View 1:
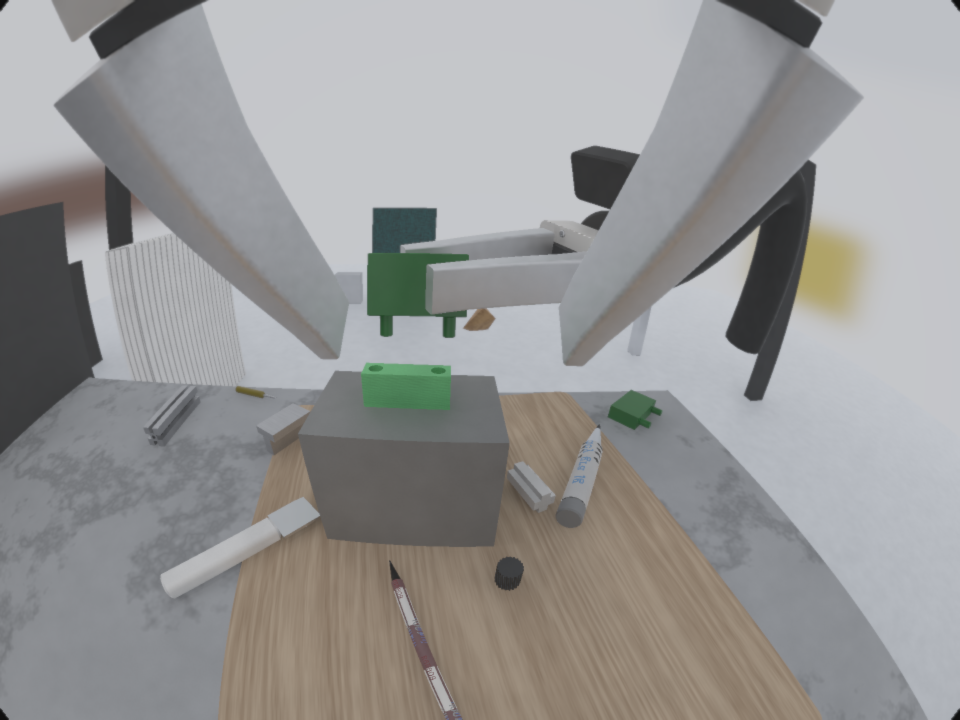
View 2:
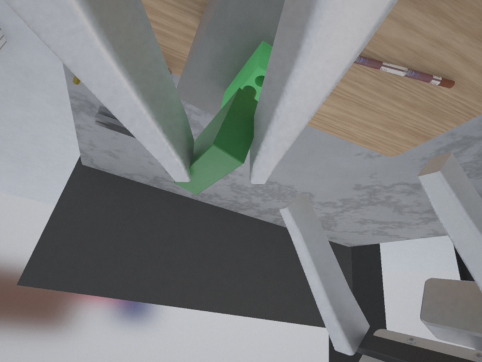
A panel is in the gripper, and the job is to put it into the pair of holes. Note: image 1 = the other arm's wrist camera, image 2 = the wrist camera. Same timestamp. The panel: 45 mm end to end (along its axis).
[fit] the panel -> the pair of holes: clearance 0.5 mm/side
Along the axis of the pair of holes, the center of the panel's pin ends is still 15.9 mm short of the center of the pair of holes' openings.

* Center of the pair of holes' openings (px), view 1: (406, 369)
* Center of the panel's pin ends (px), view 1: (417, 336)
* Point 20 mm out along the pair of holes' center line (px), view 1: (406, 334)
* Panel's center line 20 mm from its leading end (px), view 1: (417, 299)
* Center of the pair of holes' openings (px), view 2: (246, 99)
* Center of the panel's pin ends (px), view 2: (233, 108)
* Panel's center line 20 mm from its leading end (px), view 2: (220, 135)
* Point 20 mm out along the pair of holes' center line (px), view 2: (241, 125)
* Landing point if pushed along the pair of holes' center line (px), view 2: (238, 87)
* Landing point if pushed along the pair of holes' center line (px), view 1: (417, 363)
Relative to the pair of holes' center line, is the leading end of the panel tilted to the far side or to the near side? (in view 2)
Far side
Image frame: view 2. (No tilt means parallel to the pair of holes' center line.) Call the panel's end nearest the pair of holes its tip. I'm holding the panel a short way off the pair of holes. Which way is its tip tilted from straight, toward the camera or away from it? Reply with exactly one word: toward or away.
away
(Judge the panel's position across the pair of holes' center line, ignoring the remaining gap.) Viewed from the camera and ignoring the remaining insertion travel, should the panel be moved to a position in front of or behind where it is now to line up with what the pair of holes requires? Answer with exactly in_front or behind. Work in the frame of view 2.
behind
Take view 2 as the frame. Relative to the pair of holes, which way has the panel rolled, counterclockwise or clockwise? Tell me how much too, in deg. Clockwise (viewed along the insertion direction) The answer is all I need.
1° clockwise
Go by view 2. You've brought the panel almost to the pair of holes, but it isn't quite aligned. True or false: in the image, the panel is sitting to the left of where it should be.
True
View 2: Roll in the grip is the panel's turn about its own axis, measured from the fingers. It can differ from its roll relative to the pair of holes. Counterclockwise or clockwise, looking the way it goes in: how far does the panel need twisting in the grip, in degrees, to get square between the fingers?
counterclockwise, 29 degrees
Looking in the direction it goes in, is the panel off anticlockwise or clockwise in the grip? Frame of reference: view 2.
clockwise
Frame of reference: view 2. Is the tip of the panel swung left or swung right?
It's swung right.
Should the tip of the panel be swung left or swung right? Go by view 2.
It should be swung left.
